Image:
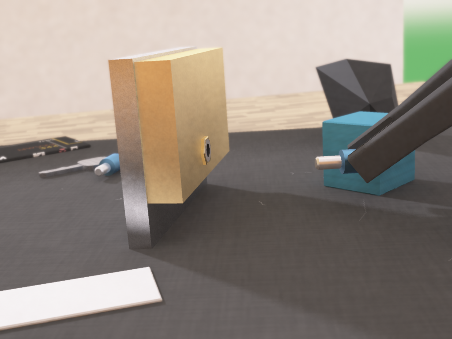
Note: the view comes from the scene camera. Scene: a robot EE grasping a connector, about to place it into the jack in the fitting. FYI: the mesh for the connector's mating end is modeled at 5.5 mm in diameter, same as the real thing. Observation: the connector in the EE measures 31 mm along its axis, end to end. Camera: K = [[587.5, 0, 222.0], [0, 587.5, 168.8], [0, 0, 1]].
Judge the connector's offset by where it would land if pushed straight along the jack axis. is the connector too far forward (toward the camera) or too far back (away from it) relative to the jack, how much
too far back, 8.6 mm

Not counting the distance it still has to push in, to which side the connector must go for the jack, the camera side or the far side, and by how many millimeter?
To the camera side, 8.6 mm.

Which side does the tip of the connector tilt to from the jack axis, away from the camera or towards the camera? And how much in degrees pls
Towards, 17°

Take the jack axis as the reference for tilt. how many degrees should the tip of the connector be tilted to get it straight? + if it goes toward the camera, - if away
-17°

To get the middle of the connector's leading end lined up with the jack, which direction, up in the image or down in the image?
Up

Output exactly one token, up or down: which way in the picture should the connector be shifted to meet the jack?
up

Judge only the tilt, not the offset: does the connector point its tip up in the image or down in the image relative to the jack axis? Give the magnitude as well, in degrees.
Down, 2°

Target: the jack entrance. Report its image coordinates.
(207, 150)

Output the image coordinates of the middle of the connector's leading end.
(315, 163)

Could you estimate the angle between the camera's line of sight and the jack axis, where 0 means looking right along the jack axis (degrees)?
76°

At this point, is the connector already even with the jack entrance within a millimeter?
No

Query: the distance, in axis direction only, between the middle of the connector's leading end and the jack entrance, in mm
44.0 mm

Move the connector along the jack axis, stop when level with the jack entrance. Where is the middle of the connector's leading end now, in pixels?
(212, 165)

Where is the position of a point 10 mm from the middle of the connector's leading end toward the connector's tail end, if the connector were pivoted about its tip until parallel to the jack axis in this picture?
(340, 163)
